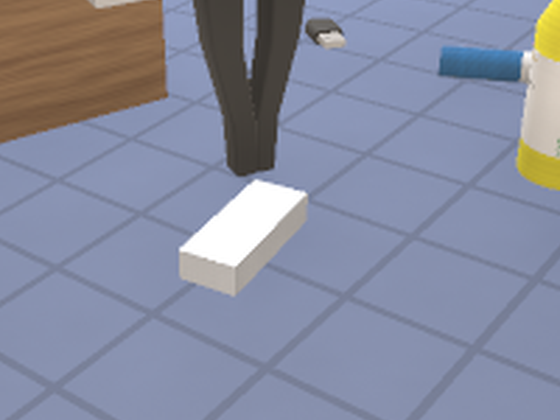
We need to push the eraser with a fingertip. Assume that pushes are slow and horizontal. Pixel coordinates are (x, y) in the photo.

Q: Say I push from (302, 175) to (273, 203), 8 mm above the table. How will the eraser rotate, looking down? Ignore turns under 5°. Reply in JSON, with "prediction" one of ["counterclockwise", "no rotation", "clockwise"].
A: {"prediction": "no rotation"}
